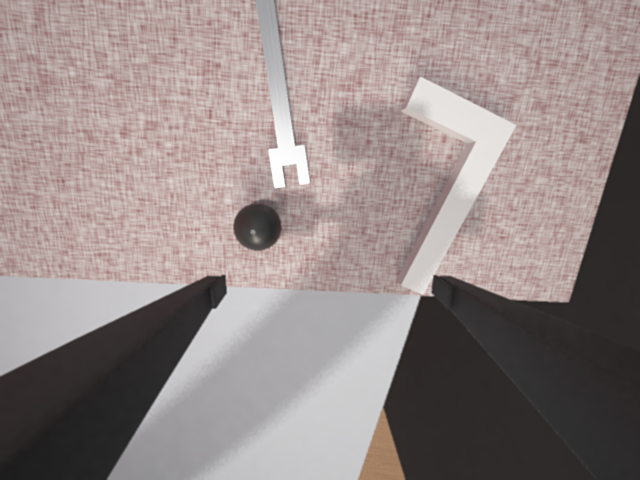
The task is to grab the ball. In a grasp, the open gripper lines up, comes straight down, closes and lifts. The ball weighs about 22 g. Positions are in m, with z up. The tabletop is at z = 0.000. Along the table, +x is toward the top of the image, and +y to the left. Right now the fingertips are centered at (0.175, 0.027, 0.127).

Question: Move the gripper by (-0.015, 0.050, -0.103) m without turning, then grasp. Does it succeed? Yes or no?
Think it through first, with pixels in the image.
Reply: Open fingertips: (205, 253) and (323, 254)
Their height above the table: 0.024 m
Way in: clear.
The fingers overlap it by 0.006 m from their tips.
They only catch its edge, so the first finger pushes it aside.
Answer: No

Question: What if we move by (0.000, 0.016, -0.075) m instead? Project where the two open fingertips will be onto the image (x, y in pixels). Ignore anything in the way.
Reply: (234, 244) and (369, 245)

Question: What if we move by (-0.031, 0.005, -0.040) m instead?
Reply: (240, 302) and (393, 302)

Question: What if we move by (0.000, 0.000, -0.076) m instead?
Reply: (256, 244) and (389, 245)

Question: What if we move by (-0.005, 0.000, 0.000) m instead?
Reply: (227, 293) and (430, 292)

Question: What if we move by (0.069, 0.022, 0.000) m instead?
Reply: (161, 134) and (397, 139)

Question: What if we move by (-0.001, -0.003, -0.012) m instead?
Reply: (240, 276) and (428, 276)

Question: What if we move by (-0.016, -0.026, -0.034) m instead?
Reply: (286, 285) and (445, 285)

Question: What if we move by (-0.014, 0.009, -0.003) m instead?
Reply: (212, 306) and (409, 306)
